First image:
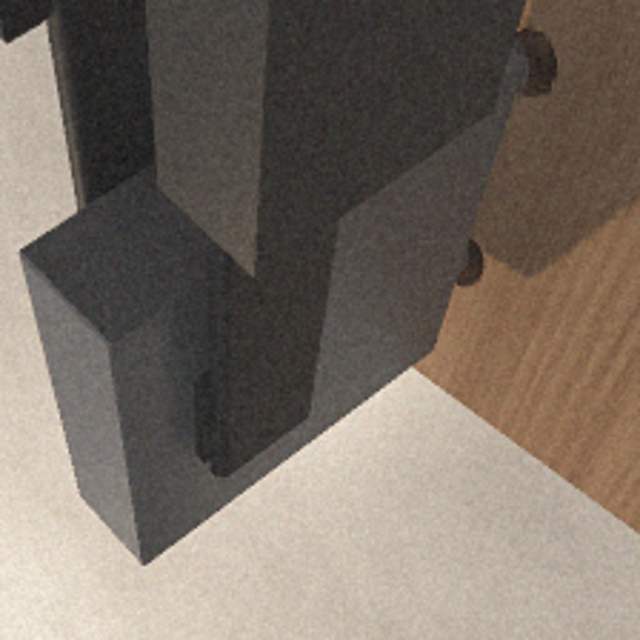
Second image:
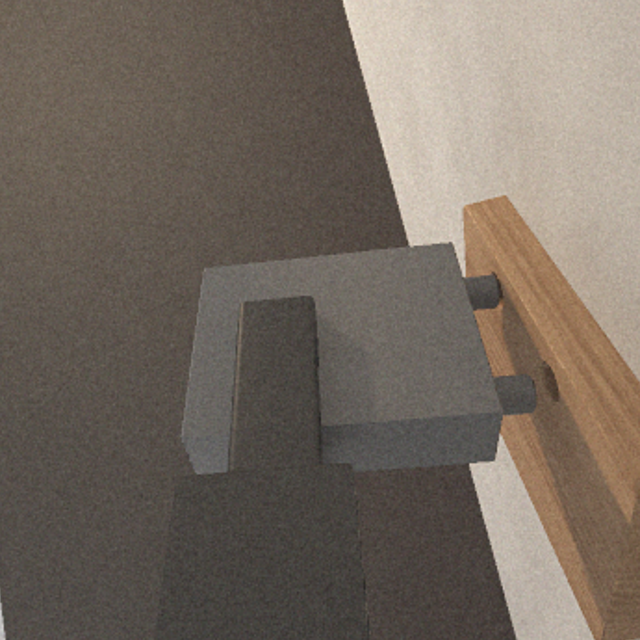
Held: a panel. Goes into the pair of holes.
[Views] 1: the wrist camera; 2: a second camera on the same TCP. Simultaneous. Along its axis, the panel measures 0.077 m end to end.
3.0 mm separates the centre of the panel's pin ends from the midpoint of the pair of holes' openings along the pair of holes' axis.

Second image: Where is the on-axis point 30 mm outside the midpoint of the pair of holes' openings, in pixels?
(401, 361)

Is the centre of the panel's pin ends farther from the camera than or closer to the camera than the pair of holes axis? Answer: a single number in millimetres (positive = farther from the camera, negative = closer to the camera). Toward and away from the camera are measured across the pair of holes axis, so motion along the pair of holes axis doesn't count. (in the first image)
-1.4

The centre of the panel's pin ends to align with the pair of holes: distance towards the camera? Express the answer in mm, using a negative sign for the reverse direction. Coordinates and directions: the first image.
-1.4

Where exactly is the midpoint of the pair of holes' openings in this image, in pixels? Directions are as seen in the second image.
(521, 332)

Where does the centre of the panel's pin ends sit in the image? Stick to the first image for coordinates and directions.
(477, 163)

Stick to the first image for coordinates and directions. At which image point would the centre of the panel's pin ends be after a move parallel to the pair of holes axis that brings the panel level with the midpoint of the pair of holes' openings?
(488, 154)

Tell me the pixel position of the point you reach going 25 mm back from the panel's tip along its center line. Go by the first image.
(359, 246)

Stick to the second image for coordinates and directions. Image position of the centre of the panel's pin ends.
(512, 338)

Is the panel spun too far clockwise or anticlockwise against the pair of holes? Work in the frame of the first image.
clockwise

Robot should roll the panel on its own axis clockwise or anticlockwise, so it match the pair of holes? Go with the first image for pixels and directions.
anticlockwise

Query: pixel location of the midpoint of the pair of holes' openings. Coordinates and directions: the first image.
(490, 172)

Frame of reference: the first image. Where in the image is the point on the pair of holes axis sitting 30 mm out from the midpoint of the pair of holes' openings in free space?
(368, 264)

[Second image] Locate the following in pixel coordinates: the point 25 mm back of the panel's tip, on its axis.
(408, 348)

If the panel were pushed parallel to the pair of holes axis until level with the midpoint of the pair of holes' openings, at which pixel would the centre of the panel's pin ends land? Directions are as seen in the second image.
(525, 335)

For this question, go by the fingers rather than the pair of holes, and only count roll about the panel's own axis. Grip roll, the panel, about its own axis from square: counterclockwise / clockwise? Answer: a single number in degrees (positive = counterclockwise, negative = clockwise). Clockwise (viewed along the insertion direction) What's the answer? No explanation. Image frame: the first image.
0

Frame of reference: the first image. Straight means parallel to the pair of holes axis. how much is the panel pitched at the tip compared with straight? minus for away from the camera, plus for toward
+8°

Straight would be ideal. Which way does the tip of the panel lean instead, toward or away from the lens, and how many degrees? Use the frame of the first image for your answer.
Toward the lens, 8°

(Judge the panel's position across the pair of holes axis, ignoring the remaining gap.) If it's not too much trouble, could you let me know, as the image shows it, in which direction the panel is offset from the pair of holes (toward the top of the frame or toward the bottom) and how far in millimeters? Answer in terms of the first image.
Toward the top of the frame, 2.3 mm

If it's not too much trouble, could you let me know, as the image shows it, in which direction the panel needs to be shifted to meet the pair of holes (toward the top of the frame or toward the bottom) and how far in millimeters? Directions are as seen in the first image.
Toward the bottom of the frame, 2.3 mm

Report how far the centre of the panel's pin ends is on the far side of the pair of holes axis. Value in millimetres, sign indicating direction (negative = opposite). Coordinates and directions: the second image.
-2.6

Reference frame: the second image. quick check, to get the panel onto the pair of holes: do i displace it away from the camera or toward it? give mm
away from the camera, 2.6 mm
